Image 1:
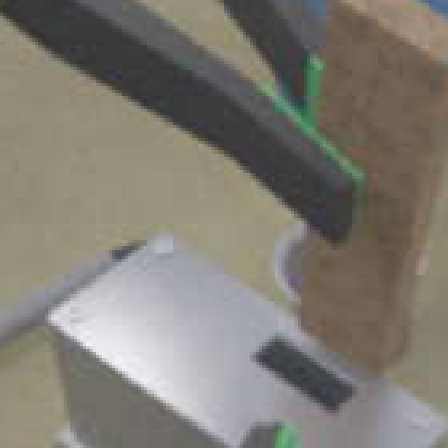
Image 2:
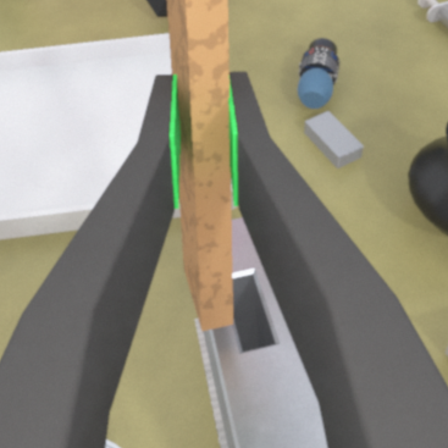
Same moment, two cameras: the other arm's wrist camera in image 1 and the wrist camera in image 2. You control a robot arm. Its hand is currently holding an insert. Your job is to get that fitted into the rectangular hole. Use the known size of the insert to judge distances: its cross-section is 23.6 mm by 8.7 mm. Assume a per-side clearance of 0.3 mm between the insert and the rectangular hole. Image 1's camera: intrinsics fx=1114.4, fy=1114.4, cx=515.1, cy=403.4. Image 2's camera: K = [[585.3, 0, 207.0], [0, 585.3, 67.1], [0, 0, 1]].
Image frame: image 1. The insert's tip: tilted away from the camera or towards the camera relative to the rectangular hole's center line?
Away
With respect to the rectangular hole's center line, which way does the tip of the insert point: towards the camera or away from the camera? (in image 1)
Away
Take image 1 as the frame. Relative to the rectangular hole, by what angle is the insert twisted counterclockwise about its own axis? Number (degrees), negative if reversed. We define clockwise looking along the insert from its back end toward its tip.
3
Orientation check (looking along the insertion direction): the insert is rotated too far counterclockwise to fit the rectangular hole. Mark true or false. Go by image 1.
True
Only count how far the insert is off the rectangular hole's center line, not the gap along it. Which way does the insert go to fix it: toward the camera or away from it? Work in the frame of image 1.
Toward the camera, 7 mm.
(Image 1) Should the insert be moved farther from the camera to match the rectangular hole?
No
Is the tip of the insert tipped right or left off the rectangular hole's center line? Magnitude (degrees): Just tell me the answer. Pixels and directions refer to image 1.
Left, 1 deg
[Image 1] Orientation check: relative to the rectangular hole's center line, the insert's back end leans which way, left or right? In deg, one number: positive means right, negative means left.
1
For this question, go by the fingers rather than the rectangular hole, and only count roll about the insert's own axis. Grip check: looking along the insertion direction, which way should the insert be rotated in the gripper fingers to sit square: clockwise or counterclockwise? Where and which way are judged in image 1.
Clockwise
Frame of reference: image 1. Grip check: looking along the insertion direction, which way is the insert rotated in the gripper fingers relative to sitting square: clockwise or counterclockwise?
Counterclockwise
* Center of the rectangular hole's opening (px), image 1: (306, 372)
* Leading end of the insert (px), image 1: (347, 342)
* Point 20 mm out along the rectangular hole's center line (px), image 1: (309, 319)
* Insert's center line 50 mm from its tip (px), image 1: (369, 215)
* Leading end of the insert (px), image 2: (207, 295)
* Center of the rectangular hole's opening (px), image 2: (247, 308)
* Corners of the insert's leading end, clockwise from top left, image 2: (183, 268), (211, 263), (233, 324), (201, 331)
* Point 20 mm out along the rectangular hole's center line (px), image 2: (243, 260)
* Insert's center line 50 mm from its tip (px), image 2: (200, 146)
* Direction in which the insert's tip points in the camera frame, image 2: [0.03, 0.91, 0.42]
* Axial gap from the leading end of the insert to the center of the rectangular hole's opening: 5 mm
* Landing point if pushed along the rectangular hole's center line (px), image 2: (208, 305)
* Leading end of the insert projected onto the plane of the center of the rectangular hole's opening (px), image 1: (346, 354)
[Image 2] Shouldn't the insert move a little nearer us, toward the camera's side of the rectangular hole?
Yes
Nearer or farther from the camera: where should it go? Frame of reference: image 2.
nearer
